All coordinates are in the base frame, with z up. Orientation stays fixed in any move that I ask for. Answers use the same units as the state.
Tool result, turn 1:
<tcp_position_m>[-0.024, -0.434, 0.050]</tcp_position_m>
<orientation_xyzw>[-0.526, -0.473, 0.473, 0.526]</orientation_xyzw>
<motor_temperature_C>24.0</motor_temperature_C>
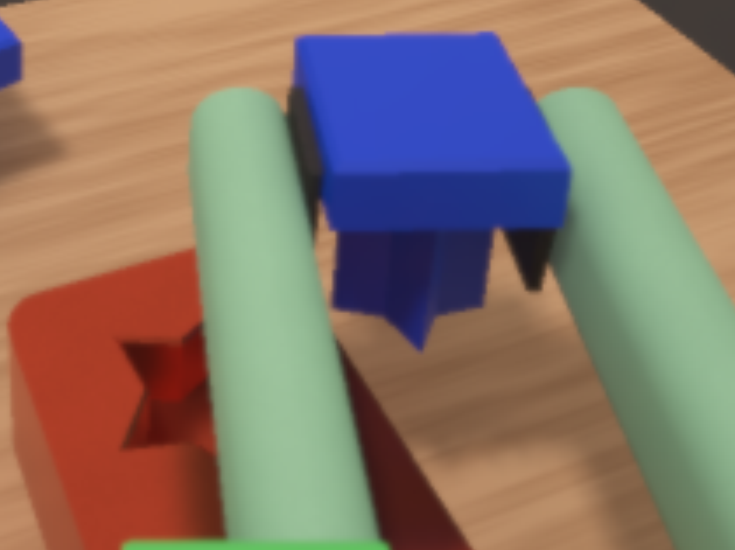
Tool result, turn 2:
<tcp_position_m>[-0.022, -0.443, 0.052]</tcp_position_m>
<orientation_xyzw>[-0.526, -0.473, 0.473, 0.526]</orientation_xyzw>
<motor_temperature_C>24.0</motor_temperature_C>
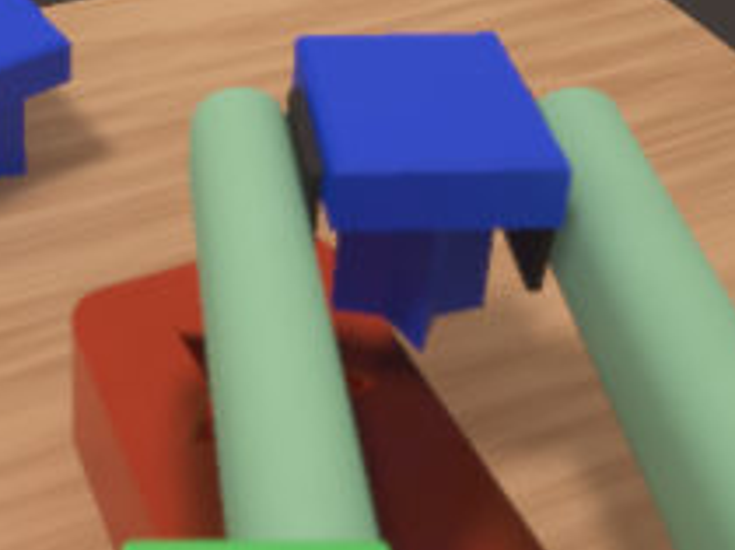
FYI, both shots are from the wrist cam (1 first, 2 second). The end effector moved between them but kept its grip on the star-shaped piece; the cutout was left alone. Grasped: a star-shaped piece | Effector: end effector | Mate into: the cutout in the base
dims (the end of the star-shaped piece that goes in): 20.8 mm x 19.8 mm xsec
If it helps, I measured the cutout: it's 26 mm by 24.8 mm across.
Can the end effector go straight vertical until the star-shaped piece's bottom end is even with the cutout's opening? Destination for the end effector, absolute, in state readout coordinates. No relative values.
[-0.022, -0.443, 0.043]
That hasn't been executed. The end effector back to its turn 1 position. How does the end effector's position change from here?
[-0.002, 0.009, -0.002]
